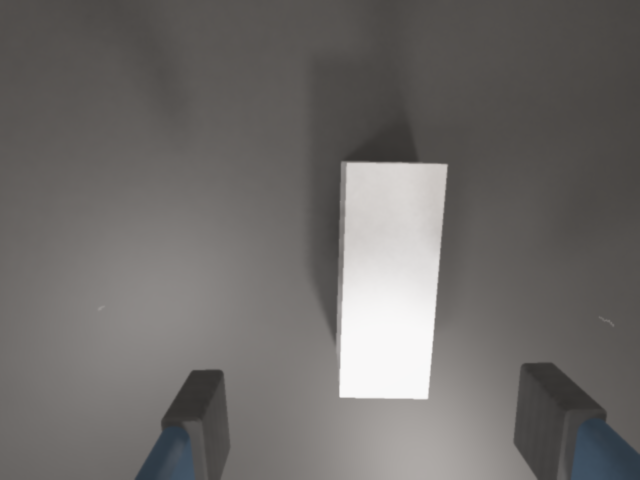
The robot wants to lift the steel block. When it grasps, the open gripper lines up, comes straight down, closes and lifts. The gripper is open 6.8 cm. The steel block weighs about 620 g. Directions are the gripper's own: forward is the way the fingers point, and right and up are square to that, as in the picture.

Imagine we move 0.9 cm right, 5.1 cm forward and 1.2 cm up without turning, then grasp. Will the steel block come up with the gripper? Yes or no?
Yes

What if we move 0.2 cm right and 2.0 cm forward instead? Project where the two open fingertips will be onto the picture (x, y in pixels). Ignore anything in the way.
(250, 365) and (487, 359)

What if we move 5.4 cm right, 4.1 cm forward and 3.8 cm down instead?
(411, 424) and (600, 420)

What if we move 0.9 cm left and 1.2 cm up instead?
(185, 365) and (480, 359)

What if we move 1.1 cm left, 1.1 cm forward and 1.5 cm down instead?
(202, 433) and (450, 429)

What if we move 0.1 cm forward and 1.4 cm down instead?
(232, 456) and (509, 451)
